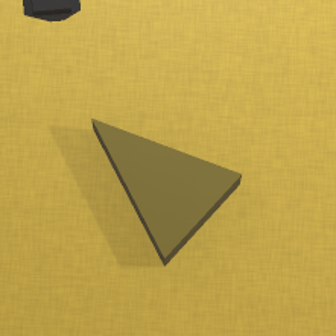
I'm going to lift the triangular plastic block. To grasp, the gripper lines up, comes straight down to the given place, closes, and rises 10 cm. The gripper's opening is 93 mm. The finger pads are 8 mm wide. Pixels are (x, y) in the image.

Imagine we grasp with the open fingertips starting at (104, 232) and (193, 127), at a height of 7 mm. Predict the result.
It's held firmly, and lifts cleanly.
